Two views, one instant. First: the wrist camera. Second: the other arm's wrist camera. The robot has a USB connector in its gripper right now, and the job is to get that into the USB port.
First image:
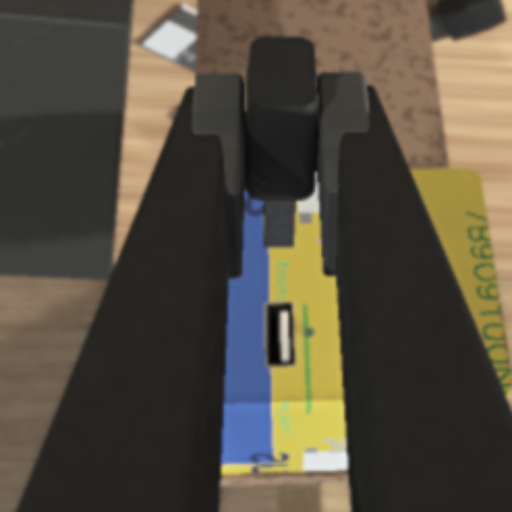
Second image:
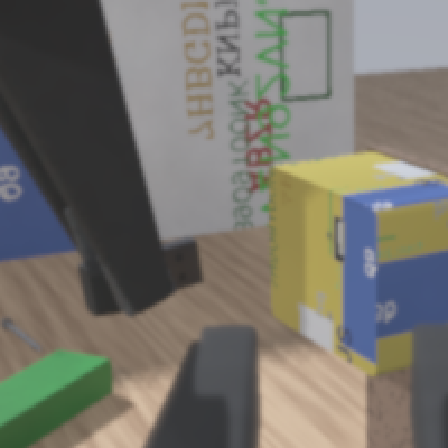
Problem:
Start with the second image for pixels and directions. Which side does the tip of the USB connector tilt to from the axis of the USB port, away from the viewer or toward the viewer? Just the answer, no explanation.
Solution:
toward
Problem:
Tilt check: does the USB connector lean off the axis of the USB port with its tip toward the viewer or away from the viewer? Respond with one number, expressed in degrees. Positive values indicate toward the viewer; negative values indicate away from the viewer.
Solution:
4
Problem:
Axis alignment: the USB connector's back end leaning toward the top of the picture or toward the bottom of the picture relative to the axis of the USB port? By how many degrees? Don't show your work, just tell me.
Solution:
down, 5°
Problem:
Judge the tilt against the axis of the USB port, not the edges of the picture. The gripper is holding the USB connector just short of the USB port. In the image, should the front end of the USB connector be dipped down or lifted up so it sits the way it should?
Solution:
down
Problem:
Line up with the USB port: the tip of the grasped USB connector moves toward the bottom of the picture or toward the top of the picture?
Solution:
down
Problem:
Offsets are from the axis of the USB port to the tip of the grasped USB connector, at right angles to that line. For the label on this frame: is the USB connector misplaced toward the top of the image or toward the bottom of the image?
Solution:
Top
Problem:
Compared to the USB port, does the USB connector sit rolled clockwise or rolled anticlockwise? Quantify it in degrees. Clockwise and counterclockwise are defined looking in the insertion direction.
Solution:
clockwise, 1°
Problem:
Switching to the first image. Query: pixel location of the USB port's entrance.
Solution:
(279, 333)
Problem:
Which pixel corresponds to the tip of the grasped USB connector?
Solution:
(278, 216)
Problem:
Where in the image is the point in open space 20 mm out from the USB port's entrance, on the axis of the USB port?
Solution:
(279, 281)
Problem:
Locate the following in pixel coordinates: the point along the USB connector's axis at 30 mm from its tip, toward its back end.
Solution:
(282, 72)
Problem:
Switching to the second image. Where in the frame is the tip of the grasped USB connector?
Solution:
(197, 259)
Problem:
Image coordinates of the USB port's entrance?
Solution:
(339, 239)
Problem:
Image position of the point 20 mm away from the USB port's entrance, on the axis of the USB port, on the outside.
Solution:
(276, 250)
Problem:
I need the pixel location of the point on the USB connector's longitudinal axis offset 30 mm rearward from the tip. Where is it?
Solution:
(88, 290)
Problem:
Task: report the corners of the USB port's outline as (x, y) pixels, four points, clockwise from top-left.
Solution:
(334, 216), (343, 220), (343, 263), (334, 258)
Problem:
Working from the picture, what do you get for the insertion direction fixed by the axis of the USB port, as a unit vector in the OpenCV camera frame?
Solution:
[0.84, -0.21, 0.50]
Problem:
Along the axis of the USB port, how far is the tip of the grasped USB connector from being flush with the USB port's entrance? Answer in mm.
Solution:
43.7 mm
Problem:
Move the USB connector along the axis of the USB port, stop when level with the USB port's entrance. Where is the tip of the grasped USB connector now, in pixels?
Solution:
(339, 234)
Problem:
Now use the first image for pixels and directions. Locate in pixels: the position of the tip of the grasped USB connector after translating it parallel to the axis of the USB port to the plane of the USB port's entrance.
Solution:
(280, 341)
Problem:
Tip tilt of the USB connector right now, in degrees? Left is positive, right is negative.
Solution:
+2°
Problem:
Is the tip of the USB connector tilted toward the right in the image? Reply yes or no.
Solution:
no
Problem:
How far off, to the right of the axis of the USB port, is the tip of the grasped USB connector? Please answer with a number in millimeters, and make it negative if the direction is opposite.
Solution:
0.1
